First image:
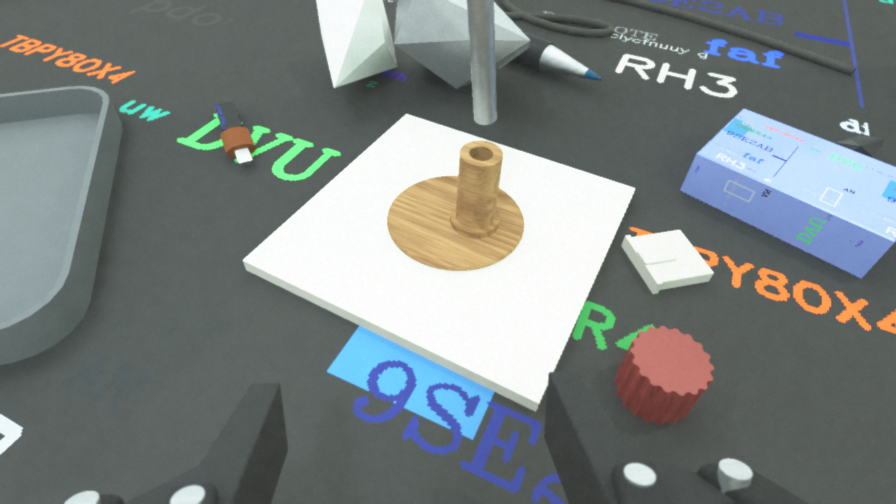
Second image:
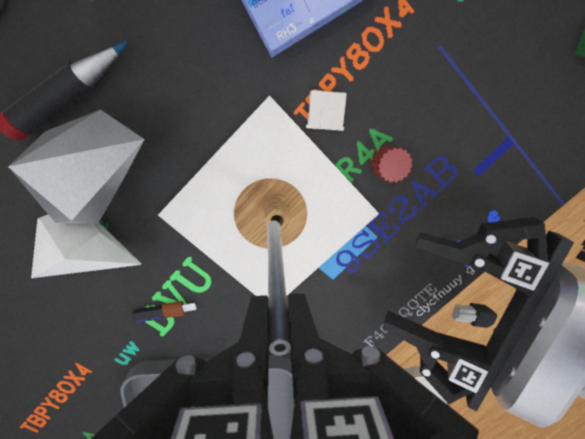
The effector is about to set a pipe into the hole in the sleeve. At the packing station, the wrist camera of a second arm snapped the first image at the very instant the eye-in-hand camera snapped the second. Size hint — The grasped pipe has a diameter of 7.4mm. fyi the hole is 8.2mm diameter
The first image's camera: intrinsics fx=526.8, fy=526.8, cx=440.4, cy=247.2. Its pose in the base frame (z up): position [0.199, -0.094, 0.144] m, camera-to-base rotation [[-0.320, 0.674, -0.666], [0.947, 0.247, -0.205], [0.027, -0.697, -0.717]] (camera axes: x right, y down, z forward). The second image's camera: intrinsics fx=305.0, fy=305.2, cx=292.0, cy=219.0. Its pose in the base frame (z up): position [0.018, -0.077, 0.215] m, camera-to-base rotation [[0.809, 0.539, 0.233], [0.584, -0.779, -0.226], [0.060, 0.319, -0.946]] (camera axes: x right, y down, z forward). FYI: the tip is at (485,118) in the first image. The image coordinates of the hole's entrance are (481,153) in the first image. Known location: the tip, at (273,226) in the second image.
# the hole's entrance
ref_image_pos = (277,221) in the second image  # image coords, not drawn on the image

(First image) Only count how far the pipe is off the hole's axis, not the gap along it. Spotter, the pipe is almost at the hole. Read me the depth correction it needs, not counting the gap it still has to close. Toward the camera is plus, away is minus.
+2.3 mm
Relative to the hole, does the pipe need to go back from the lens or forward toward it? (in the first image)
Forward toward the lens, 2.3 mm.
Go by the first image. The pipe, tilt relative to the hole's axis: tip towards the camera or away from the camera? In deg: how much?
4° away
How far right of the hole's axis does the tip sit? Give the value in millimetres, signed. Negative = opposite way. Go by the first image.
0.2
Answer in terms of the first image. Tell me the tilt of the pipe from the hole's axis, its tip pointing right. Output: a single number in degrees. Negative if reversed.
7
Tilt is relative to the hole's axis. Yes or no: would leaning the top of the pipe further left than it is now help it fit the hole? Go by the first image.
no
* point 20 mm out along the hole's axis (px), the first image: (486,100)
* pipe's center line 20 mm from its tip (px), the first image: (483,61)
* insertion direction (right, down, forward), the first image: [-0.03, 0.70, 0.72]
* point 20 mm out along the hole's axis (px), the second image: (277,233)
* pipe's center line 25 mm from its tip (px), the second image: (274,250)
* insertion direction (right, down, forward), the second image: [-0.06, -0.32, 0.95]
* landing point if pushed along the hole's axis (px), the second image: (273,219)
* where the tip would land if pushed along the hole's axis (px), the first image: (482,149)
